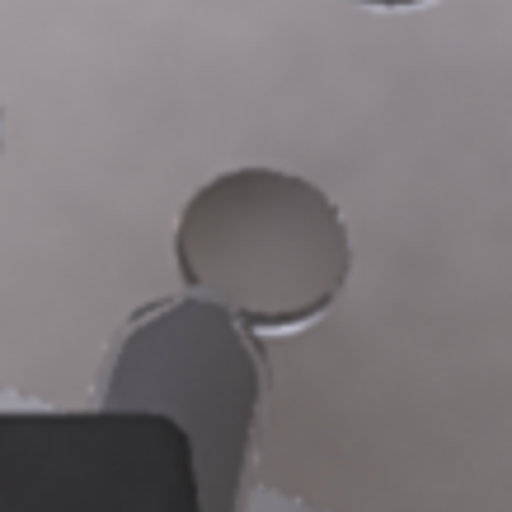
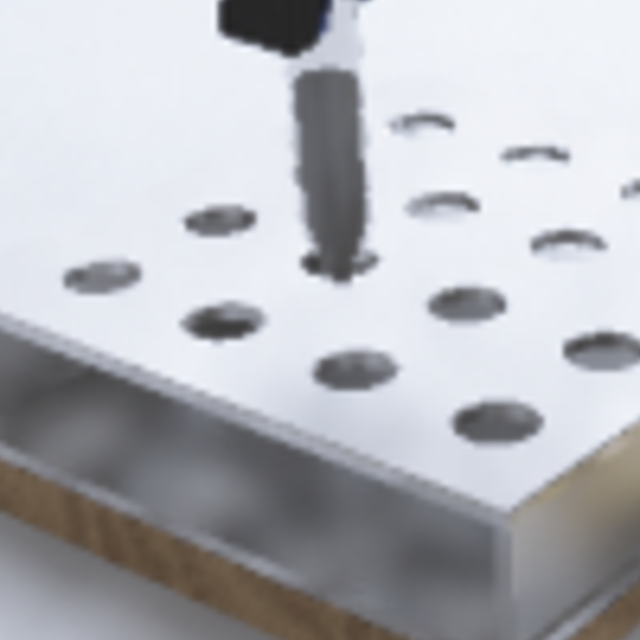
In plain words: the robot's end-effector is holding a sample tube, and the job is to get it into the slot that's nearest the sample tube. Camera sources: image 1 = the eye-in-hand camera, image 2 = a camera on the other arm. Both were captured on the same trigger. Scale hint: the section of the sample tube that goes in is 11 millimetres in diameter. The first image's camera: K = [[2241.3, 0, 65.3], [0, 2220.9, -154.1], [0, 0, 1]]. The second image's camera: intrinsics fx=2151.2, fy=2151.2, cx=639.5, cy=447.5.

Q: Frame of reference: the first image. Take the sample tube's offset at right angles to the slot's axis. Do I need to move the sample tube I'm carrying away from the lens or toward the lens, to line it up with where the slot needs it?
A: I need to move it away from the lens.

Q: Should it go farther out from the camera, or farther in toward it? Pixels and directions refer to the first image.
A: Farther out from the camera, 1.7 mm.

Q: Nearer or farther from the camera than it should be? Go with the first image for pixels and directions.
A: nearer

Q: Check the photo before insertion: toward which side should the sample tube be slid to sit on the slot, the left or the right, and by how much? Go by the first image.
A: The right, 2.8 mm

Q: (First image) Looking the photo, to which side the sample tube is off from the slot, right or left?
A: Left
